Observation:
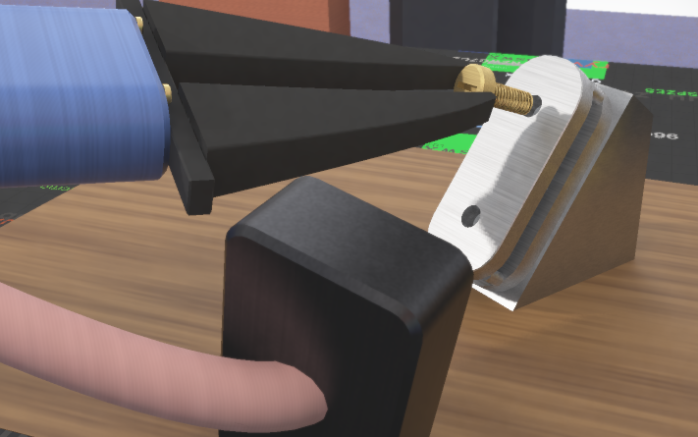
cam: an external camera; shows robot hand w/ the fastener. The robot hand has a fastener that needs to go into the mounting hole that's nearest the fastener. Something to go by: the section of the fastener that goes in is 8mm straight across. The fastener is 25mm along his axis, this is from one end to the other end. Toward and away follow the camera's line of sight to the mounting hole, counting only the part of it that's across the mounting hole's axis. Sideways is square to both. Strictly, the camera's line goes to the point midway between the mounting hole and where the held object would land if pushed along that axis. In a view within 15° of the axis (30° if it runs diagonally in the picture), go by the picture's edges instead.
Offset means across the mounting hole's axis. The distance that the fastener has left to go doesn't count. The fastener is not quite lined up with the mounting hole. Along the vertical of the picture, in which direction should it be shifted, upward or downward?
Upward
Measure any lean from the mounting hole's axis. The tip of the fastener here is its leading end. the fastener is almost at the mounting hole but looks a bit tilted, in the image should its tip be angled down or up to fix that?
its tip should be angled down.
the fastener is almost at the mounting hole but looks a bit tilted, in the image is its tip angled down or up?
its tip is angled up.
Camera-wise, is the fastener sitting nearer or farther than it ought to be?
nearer
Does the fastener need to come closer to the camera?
No.
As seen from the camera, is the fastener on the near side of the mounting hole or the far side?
near
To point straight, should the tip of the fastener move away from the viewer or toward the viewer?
away
